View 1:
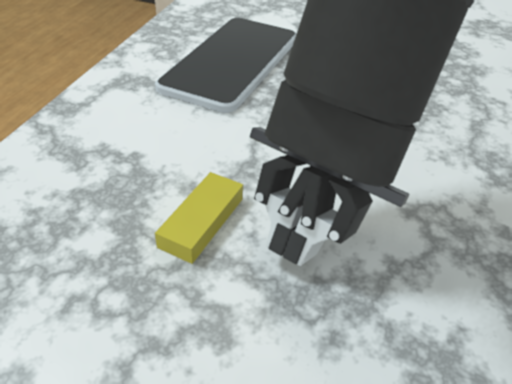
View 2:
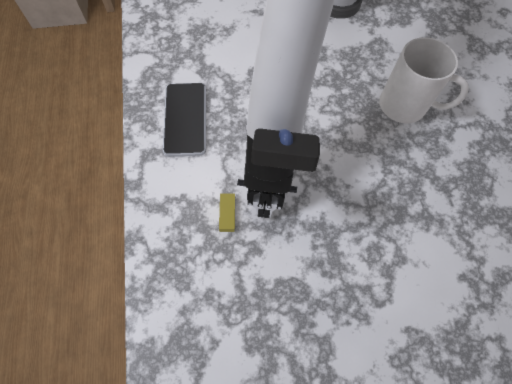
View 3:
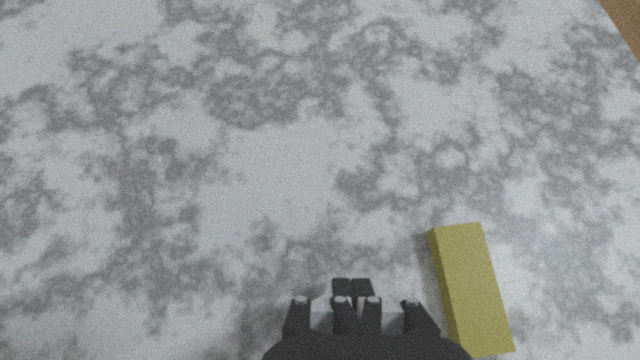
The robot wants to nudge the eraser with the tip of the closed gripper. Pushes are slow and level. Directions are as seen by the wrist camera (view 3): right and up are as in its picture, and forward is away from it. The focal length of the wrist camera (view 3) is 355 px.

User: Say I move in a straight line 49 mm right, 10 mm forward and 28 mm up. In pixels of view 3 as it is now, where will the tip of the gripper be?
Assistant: (449, 238)

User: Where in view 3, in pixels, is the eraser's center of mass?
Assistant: (467, 286)

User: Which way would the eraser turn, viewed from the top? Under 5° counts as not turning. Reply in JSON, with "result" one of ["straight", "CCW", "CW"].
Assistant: {"result": "CW"}
